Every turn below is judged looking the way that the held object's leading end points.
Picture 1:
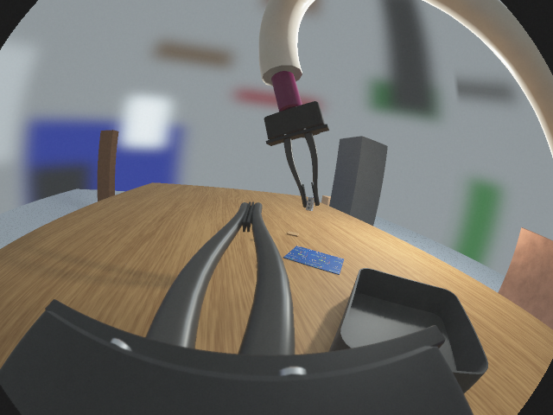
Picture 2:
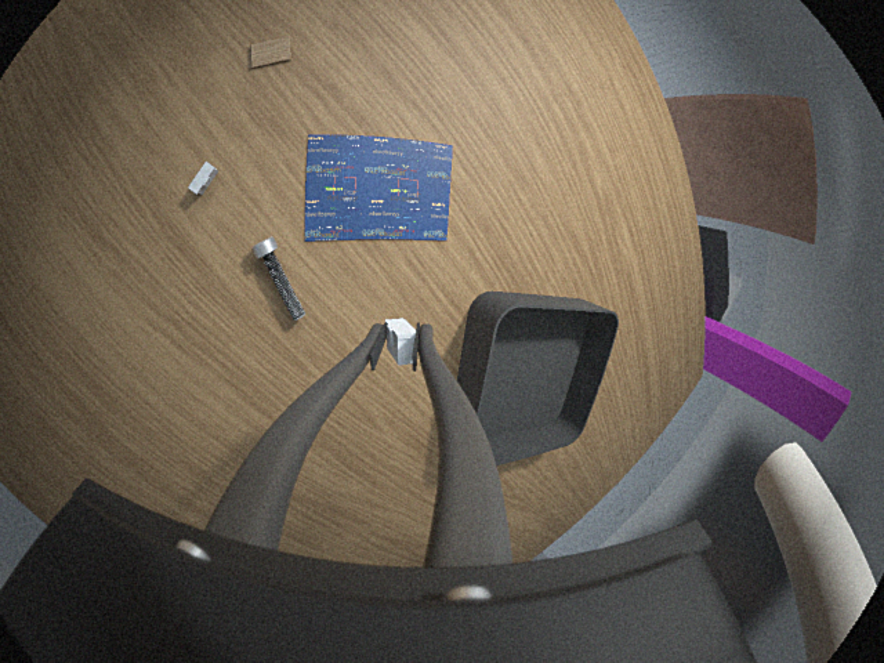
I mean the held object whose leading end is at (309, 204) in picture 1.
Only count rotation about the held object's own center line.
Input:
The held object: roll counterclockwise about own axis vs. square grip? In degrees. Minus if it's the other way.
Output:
21

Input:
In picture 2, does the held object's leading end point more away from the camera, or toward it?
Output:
away

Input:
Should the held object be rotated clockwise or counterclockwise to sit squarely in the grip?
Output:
clockwise
